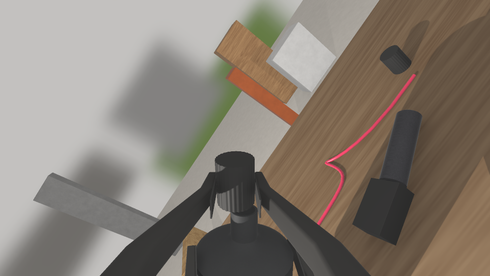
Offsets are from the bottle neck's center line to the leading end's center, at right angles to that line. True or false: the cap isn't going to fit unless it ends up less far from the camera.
False
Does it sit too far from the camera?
No.
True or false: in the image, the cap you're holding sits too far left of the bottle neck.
True
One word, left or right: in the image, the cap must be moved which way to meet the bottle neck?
right
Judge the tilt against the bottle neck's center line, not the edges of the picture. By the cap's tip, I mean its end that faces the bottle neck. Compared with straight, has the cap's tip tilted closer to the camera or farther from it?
Farther from the camera.
